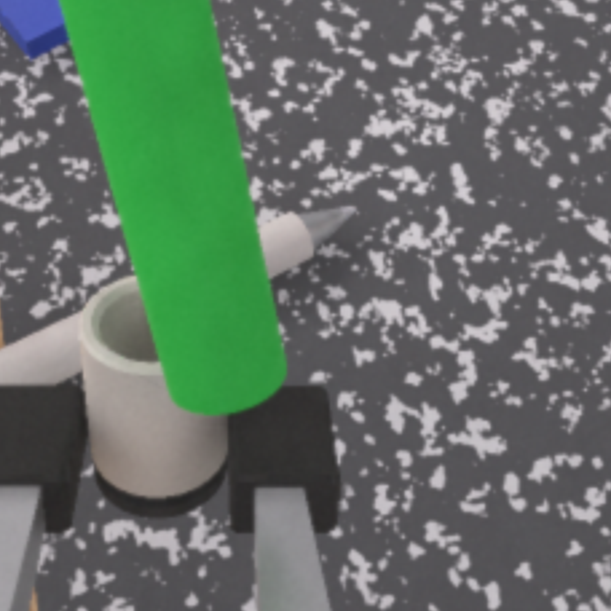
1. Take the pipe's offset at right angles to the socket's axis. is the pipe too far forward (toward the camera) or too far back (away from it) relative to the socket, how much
too far forward, 11.8 mm
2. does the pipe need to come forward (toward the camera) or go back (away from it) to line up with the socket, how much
back, 11.8 mm
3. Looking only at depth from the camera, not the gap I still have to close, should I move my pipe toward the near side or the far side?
Toward the far side.
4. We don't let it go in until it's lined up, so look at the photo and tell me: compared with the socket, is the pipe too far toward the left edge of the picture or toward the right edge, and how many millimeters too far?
Toward the right edge, 6.9 mm
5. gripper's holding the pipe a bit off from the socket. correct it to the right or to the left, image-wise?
to the left
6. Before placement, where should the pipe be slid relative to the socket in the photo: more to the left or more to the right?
It should be slid more to the left.
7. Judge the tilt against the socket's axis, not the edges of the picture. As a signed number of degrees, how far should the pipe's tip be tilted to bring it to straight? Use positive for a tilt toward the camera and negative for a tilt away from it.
-11°
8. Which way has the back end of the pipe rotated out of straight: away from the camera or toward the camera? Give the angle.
Away from the camera, 11°
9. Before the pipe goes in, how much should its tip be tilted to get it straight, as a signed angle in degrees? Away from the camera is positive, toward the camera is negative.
+11°
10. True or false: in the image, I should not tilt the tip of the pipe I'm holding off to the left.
False
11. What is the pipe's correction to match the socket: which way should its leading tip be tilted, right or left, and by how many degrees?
Left, 12 degrees
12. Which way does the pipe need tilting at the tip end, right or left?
Left
